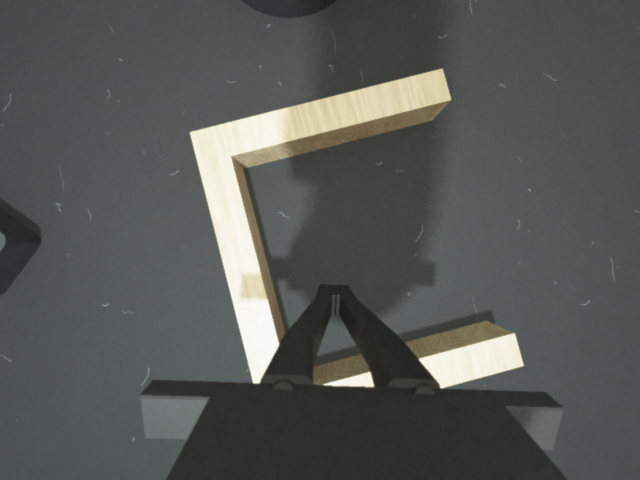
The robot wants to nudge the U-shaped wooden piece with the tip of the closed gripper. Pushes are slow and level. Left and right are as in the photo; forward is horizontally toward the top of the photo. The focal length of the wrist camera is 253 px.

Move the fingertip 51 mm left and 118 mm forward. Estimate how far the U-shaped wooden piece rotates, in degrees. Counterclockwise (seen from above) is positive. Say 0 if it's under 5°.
0

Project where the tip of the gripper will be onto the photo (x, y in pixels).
[244, 84]

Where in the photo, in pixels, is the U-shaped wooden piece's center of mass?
[320, 256]
